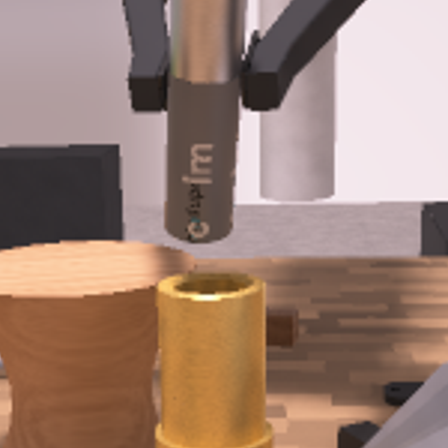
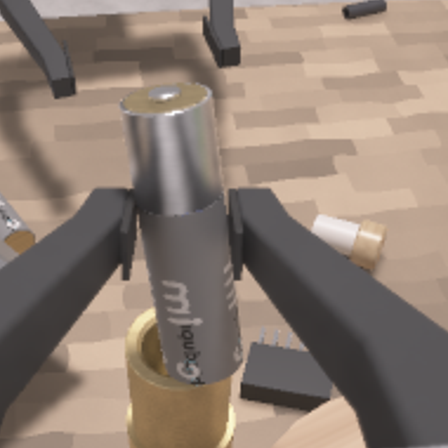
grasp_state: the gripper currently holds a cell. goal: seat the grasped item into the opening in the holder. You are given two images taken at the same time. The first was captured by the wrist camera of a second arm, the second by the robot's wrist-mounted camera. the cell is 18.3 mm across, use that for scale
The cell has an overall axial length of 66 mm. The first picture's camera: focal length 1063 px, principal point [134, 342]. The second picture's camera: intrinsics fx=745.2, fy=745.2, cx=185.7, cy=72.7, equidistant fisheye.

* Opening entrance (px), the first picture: [210, 283]
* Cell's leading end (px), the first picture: [198, 227]
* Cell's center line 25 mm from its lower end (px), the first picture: [202, 141]
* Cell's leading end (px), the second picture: [204, 360]
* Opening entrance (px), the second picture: [179, 343]
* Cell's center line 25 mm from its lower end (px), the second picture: [190, 271]
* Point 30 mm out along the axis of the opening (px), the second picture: [178, 268]
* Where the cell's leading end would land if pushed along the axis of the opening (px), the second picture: [203, 387]
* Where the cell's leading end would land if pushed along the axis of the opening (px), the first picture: [199, 271]
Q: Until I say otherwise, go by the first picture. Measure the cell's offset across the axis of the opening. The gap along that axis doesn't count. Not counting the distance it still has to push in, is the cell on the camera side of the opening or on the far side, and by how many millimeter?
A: On the far side, 14 mm.
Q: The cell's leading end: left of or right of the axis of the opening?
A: Left
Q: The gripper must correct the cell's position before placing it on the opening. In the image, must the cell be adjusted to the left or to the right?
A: To the right
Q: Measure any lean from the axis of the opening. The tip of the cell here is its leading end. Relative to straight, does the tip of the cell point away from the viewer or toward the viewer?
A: away
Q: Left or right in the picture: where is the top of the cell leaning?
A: Right
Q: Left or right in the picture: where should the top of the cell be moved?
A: Left
